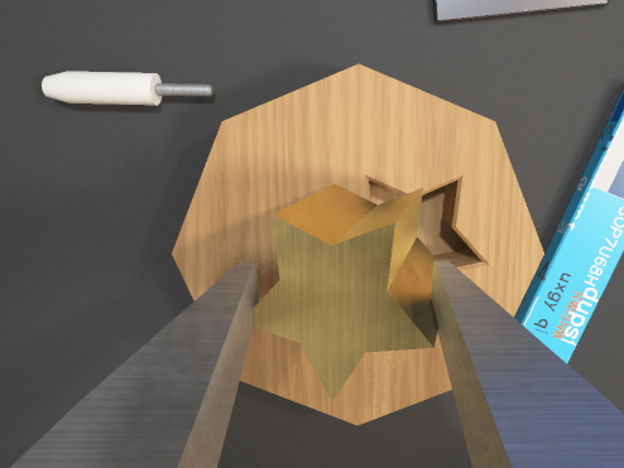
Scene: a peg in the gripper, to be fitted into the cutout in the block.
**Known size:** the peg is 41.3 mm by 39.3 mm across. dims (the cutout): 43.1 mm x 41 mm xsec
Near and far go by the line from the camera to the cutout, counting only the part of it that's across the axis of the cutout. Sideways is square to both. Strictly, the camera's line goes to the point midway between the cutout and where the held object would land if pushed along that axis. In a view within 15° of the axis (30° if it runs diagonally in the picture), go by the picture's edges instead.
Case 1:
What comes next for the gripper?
Tilt the peg's back end 15° right and 6° away from the camera, pivoting on its leading end. Shift the peg 10 mm right and 4 mm away from the camera. Then guide it straight in.

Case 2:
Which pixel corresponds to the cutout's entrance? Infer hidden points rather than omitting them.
[412, 240]

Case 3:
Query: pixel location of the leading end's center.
[377, 245]

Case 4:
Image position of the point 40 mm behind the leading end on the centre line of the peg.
[336, 297]

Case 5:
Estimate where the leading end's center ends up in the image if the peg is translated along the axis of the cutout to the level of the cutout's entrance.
[375, 239]

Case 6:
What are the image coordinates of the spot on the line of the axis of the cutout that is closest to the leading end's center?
[415, 246]

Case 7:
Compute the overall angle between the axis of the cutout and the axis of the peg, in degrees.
16°

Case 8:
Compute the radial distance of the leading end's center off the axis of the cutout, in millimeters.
11 mm
